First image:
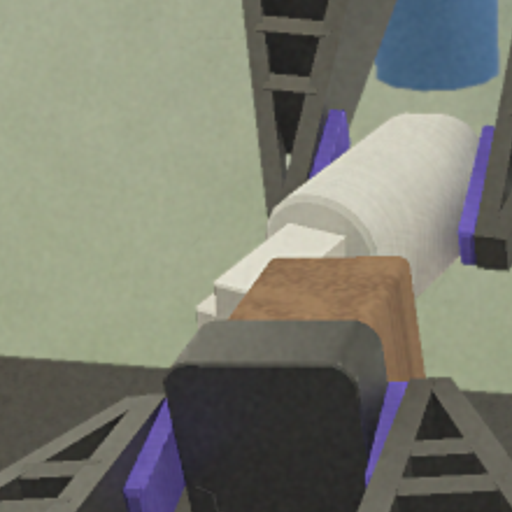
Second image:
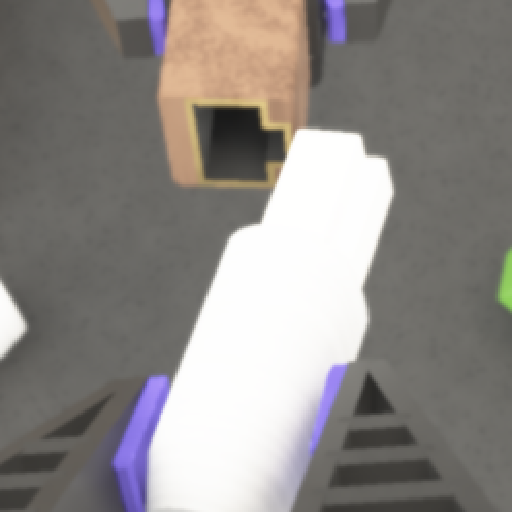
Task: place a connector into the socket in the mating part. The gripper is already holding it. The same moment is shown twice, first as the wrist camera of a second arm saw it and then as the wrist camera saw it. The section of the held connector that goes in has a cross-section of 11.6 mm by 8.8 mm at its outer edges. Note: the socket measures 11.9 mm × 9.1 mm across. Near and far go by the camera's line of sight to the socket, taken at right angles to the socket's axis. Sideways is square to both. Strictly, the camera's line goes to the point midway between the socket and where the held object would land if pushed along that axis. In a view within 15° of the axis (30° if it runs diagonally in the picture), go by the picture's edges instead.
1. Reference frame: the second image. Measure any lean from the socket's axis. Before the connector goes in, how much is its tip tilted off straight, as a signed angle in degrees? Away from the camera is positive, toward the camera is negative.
-2°
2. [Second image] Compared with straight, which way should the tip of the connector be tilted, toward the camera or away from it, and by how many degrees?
Away from the camera, 2°
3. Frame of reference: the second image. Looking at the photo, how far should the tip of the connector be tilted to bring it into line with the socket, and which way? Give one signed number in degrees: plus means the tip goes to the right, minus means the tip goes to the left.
-13°
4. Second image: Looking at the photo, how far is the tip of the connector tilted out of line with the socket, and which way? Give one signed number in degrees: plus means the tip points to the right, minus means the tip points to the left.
13°
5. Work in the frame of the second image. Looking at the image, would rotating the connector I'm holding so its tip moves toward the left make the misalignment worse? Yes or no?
No
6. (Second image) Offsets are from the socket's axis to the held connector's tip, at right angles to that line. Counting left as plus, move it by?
11.5 mm
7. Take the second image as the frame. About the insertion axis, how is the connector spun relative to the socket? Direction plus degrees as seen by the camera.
CCW 9°
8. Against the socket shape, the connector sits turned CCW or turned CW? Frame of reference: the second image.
CCW
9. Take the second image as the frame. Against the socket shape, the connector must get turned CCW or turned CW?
CW
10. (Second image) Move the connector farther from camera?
No
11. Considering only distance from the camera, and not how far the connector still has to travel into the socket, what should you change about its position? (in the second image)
Move it closer to the camera
